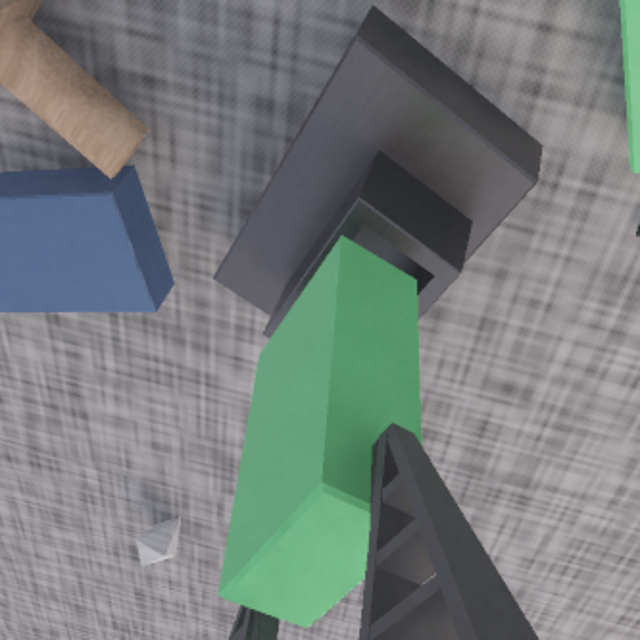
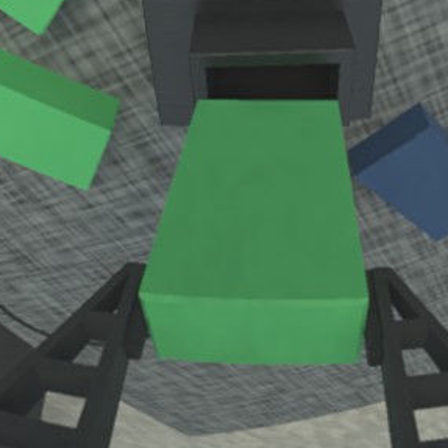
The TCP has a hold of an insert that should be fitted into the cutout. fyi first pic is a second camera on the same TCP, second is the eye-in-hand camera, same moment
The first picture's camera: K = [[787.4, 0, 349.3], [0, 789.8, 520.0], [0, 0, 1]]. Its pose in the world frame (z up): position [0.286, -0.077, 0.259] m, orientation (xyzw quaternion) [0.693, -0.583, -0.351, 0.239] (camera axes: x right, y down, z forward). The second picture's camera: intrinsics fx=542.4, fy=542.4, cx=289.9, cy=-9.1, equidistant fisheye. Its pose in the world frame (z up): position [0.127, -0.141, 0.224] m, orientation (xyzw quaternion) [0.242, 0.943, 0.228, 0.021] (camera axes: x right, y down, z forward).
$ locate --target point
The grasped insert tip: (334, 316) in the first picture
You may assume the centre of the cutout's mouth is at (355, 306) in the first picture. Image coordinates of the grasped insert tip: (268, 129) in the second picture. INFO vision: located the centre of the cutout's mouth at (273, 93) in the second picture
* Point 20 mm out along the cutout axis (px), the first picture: (337, 355)
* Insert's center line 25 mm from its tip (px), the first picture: (328, 387)
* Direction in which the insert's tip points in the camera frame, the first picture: [0.04, -0.77, 0.63]
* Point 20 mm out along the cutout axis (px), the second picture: (276, 137)
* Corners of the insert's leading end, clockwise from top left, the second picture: (202, 101), (333, 101), (331, 154), (206, 153)
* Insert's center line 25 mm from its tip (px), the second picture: (264, 181)
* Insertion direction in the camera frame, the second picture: [-0.07, -0.44, 0.90]
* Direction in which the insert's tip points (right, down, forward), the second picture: [0.00, -0.29, 0.96]
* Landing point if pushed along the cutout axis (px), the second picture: (266, 105)
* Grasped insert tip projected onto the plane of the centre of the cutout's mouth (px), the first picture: (344, 290)
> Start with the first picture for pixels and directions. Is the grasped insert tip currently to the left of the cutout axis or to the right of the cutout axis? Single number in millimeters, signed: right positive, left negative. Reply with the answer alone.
-3.8
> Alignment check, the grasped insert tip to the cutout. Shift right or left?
Right
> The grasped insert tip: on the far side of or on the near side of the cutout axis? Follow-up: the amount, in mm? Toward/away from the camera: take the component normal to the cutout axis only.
3.1 mm to the near side
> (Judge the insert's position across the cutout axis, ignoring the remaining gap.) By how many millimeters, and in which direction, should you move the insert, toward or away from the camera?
3.1 mm away from the camera
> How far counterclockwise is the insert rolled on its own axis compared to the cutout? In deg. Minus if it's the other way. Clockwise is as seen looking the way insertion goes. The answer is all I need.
0.0
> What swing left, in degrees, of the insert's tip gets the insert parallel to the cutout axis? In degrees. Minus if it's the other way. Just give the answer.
-9.8
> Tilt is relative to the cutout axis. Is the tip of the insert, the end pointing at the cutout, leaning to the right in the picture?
No
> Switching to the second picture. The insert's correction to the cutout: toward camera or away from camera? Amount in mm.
Toward camera, 4.4 mm.
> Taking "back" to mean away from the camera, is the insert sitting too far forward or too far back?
too far back
